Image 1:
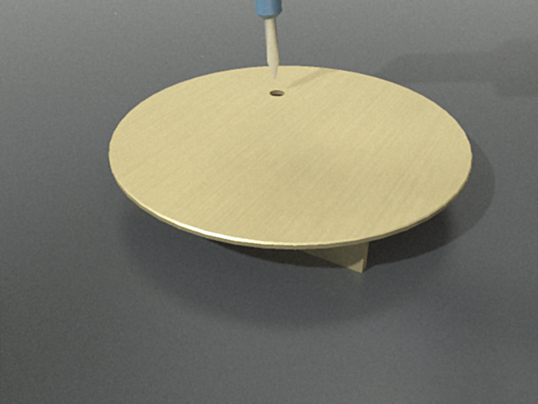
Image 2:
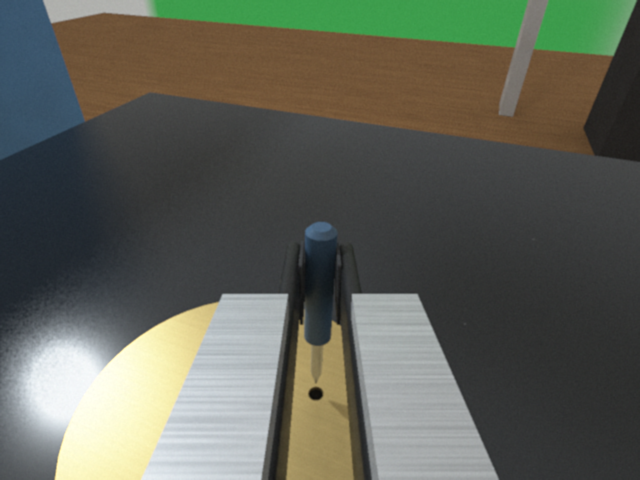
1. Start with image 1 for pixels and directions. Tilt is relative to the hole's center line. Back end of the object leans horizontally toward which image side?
Left
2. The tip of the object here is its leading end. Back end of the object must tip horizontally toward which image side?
Right
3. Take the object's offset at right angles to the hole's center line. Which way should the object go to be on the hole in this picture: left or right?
right
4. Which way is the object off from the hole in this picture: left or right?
left
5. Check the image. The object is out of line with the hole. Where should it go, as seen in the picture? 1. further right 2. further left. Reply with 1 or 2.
1
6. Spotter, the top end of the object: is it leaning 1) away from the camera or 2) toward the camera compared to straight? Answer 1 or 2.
1
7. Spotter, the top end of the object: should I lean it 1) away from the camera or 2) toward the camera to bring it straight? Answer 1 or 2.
2
